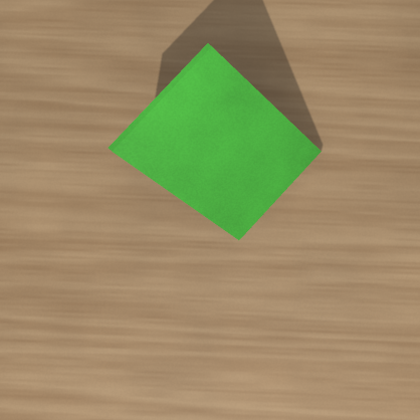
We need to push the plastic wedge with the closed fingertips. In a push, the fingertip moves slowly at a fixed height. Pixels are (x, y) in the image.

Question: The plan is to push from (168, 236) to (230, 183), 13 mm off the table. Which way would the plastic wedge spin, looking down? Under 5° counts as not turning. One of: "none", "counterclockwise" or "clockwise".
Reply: counterclockwise
